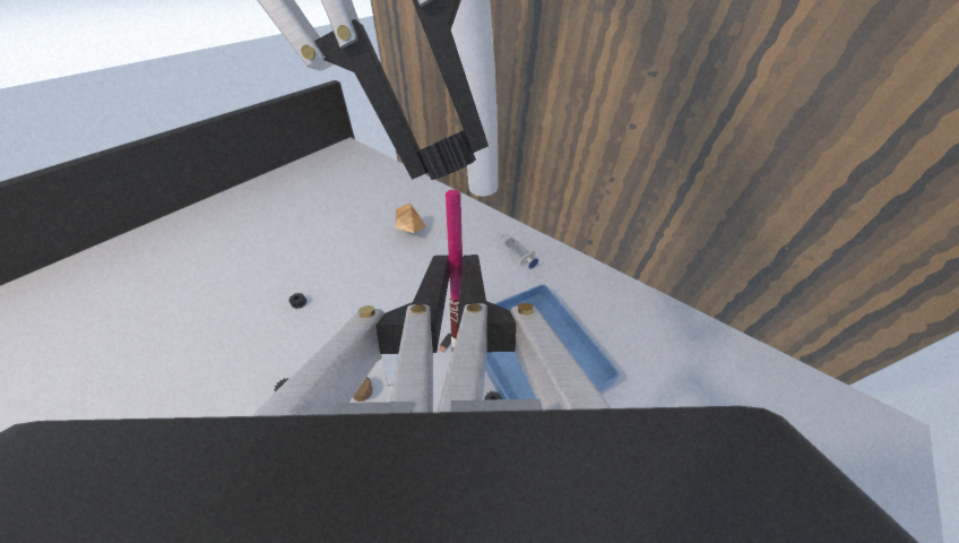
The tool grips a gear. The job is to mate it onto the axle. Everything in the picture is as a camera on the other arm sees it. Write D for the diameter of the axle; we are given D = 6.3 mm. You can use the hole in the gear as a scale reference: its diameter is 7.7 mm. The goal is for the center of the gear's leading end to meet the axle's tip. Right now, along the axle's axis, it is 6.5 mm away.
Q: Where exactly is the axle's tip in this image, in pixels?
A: [452, 190]

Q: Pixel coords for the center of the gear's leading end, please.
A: [453, 169]

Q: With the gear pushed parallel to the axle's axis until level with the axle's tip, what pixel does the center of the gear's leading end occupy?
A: [454, 185]

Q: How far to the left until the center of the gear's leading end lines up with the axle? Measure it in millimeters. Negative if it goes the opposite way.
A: +0.7

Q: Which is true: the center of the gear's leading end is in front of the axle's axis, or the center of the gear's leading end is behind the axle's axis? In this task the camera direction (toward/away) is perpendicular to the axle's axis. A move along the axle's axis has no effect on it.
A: behind

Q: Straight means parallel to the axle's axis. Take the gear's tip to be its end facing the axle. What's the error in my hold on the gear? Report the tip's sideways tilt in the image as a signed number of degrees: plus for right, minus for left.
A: 22°

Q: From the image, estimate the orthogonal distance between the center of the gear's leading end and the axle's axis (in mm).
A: 12.6 mm
